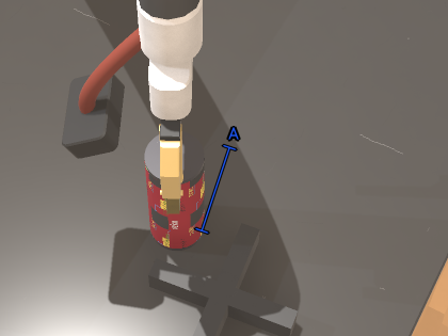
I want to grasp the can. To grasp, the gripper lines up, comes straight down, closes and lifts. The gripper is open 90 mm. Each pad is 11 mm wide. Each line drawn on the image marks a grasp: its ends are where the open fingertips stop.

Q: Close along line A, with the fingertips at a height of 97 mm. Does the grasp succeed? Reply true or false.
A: false
